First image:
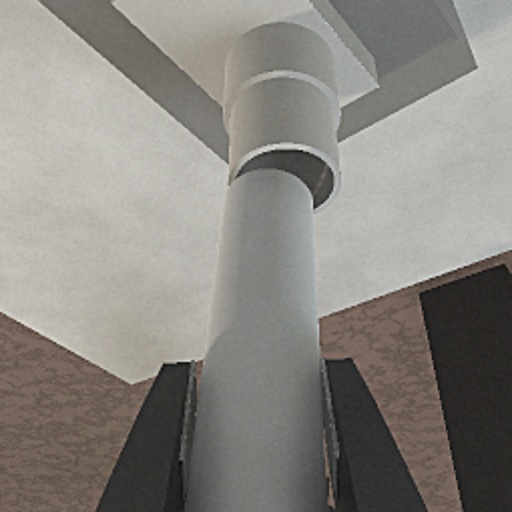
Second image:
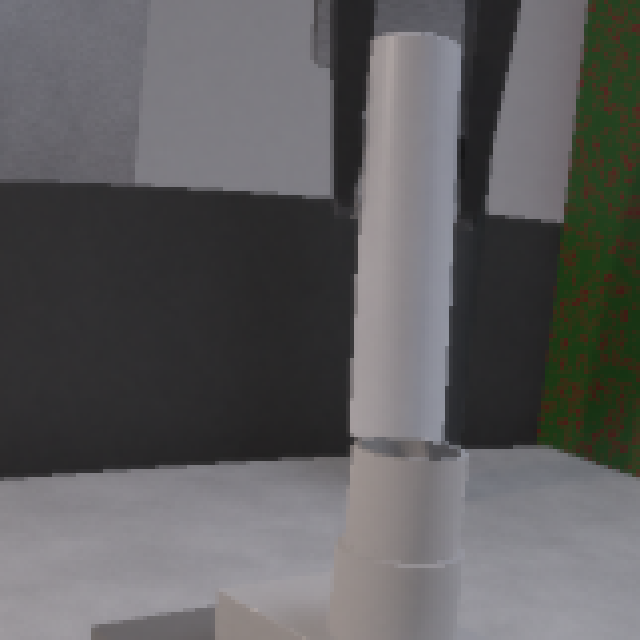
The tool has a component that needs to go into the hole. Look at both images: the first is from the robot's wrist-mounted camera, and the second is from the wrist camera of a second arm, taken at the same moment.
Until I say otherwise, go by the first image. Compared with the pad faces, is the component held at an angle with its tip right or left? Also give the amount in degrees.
3.0° right
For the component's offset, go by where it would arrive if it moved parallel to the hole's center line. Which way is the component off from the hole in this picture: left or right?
left
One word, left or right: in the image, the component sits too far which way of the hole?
left
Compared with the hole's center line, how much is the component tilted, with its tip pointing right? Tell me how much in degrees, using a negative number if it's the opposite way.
2.0
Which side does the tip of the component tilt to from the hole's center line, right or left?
right
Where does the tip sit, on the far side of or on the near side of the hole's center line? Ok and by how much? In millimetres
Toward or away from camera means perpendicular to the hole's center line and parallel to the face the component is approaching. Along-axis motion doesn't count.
4.0 mm to the far side
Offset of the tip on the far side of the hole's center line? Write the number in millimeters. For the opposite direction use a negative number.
4.0
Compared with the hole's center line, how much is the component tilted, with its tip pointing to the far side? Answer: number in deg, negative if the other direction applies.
10.1
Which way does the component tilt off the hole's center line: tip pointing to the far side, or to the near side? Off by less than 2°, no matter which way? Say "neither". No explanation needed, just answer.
far side
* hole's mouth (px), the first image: (284, 184)
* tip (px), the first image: (268, 205)
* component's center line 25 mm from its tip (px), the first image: (265, 277)
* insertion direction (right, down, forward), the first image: [-0.02, -0.73, 0.68]
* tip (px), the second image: (396, 437)
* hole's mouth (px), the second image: (411, 448)
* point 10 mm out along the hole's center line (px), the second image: (415, 407)
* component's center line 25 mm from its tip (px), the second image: (401, 330)
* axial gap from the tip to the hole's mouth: 3.0 mm
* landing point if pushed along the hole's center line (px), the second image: (394, 450)
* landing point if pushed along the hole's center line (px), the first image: (268, 195)
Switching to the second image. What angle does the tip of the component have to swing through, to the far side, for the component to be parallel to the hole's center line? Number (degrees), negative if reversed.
9.8
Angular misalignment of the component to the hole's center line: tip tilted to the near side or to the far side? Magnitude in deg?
9.8° to the near side
